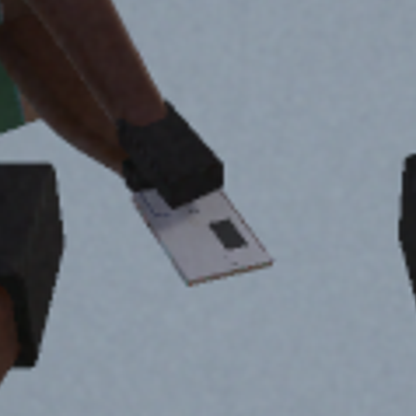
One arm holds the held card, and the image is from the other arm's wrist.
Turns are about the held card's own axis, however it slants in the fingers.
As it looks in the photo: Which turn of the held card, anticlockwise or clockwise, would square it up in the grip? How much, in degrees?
anticlockwise, 15.1 deg
